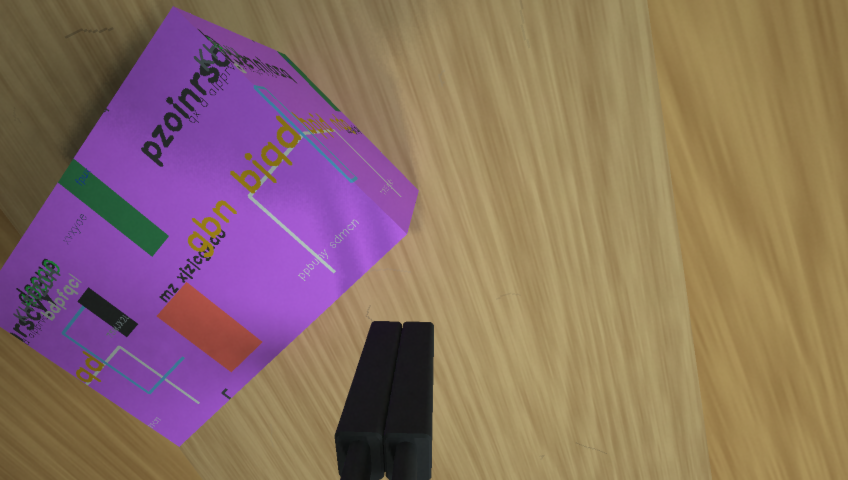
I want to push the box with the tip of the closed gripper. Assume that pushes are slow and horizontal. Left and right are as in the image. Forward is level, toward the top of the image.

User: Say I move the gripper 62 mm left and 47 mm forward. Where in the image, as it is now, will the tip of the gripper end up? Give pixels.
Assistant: [162, 180]

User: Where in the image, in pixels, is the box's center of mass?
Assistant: [235, 239]

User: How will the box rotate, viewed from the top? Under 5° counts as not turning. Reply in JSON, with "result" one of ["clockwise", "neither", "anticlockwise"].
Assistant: {"result": "anticlockwise"}
